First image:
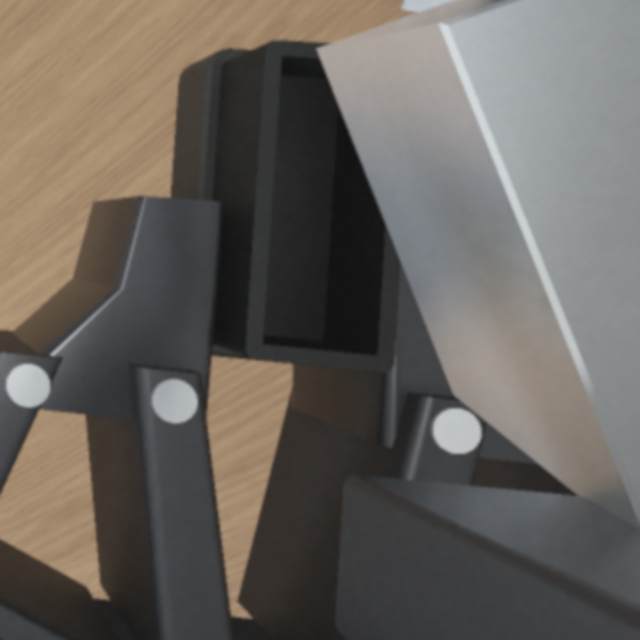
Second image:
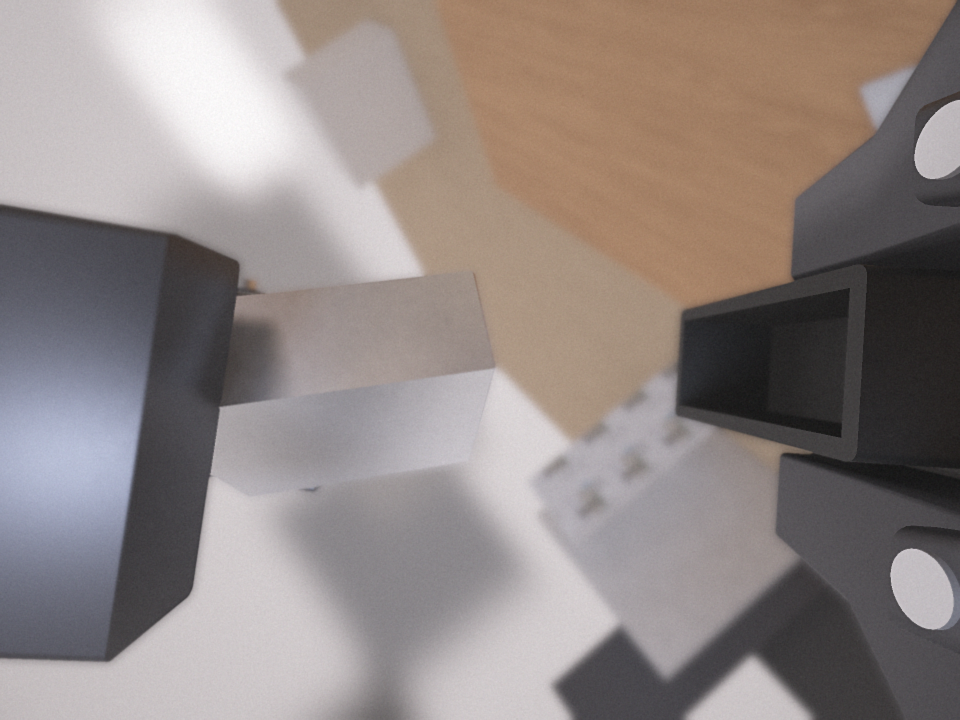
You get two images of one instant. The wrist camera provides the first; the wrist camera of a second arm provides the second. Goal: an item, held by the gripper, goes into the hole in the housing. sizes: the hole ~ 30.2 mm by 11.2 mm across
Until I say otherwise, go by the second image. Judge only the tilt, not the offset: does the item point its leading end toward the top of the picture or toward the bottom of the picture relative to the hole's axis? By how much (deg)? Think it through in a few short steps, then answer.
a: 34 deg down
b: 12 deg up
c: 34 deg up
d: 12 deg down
Leading end at (472, 384)
20 mm back along its center line: (270, 414)
If it were straight, that would be at (277, 371)
The difference has a component of 40.2 px toward the bottom of the picture
At about 10.05 px/mm, that's 40.2 / 10.05 = 4.0 mm
Its tail end leans asin(4.0 / 20) = 12° that way, so its leading end points toward the top of the picture
=> b

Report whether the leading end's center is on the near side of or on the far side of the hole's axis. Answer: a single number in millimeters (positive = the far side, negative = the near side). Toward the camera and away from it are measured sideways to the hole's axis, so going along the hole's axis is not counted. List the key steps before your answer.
The second image: leading end at (472, 384), hole at (740, 362)
The first image: leading end at (449, 200), hole at (329, 203)
Let g be the gap along the axis, d the offset away from the second image's camera, and s the offset downward in the second image
s ≈ 4.1 mm
In the second image it looks 24.1 mm out along the axis: 0.89 g + 0.46 d - 0.02 s = 24.1
In the first image it looks 0.1 mm across the axis (down is positive): -0.99 d - 0.12 s = 0.1
Solving: g = 27.5 mm, d = -0.6 mm
=> -0.6

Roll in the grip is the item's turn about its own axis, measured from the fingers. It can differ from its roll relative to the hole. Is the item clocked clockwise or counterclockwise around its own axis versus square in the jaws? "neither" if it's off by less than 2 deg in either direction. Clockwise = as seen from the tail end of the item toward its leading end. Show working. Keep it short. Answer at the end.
Across its leading end, its midline runs from (464, 346) to (480, 426)
Square in the fingers, that would run from (466, 341) to (478, 428)
So it's rolled about 24° counterclockwise
=> counterclockwise

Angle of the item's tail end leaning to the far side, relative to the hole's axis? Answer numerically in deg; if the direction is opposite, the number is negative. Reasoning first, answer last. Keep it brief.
If it were straight, the item would be seen about 90° from end-on
It's seen about 82° from end-on
Its tail end leans 90 - 82 = 8° to the near side, so its leading end points to the far side
=> -8

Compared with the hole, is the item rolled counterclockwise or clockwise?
counterclockwise

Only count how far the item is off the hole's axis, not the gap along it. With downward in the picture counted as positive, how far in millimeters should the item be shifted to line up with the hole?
-4.1 mm

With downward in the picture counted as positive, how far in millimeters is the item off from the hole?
+4.1 mm

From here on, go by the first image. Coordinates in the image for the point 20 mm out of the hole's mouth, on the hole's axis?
(447, 199)

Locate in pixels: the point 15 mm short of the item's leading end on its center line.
(543, 227)

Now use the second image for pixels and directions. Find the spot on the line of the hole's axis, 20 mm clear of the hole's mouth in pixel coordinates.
(547, 350)

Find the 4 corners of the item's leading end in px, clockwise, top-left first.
(475, 269), (497, 368), (470, 461), (458, 394)

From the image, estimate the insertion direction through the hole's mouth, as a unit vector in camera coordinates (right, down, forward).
[1.00, 0.07, 0.00]

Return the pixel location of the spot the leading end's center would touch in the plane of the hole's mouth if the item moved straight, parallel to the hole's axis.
(741, 402)

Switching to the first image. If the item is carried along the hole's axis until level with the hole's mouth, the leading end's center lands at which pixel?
(287, 205)
